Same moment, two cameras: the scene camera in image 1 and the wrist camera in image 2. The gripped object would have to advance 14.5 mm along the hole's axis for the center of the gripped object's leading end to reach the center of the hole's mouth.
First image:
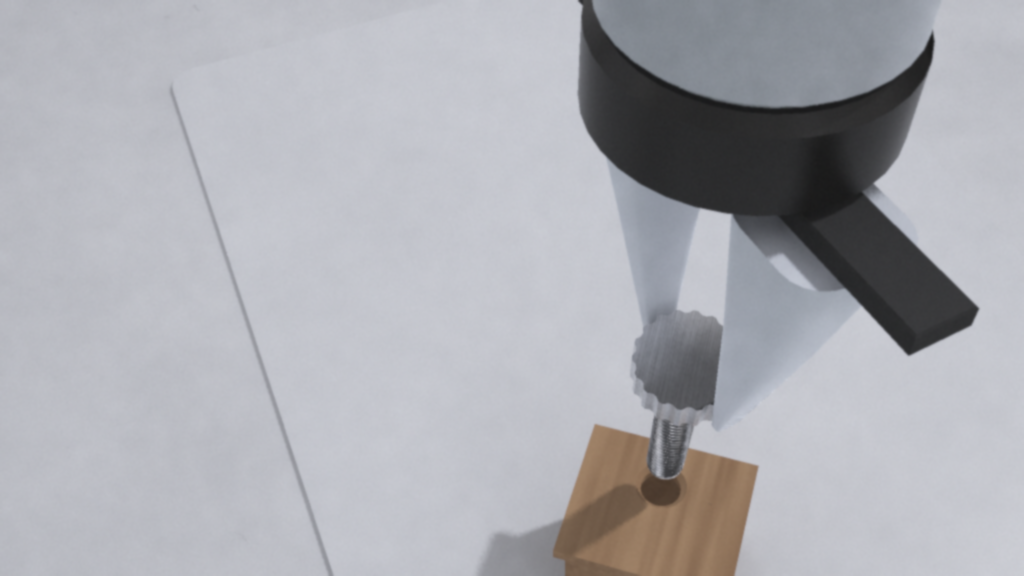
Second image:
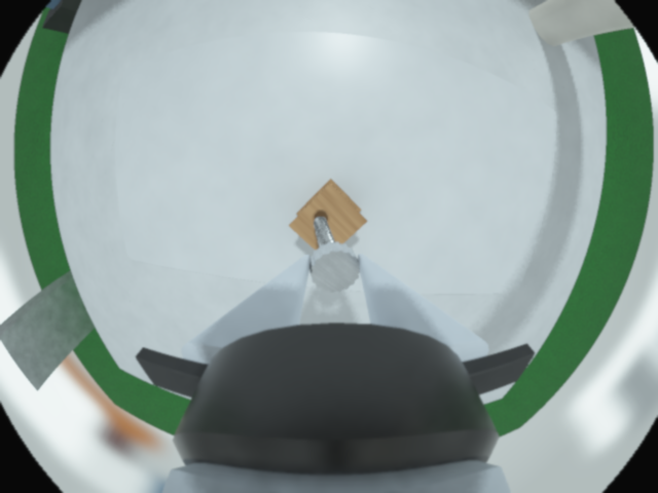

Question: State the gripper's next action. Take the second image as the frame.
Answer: Tilt the gripped object's rear end 11° to the left and 4° toward the viewer, pivoting on its tip. Then push it straight in.
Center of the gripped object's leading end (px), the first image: (664, 462)
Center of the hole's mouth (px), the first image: (661, 485)
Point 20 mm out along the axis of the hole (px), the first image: (665, 452)
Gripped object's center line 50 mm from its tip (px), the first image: (678, 399)
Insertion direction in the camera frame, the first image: [0.03, 0.64, 0.77]
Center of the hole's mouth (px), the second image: (320, 218)
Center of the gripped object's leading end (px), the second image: (320, 222)
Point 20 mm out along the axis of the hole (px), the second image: (319, 224)
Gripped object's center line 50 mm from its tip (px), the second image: (328, 250)
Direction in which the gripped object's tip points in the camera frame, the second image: [-0.16, -0.43, 0.89]
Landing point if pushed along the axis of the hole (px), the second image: (321, 218)
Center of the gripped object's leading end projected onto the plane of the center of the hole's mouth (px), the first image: (661, 485)
